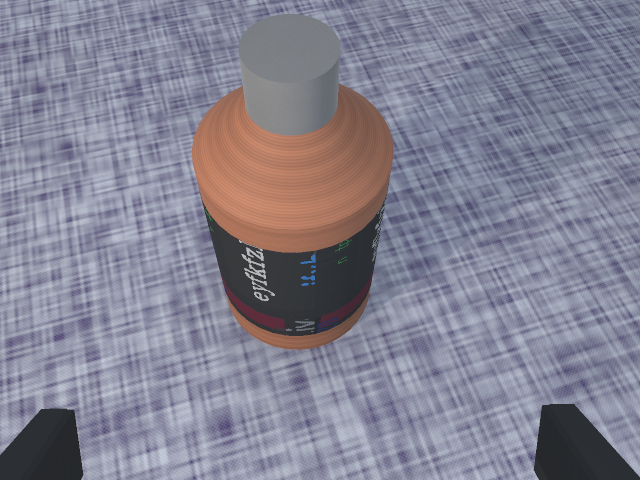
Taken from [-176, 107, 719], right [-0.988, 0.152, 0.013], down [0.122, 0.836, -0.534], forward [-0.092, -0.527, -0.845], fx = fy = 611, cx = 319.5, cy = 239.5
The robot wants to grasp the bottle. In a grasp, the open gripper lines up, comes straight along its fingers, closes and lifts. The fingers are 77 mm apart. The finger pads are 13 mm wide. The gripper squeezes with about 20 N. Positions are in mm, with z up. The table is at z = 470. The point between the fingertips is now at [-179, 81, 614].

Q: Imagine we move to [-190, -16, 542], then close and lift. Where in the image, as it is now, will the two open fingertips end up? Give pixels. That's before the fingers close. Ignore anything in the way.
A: [191, 211] and [409, 210]

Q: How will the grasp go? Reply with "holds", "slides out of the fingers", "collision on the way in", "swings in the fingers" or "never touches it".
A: holds
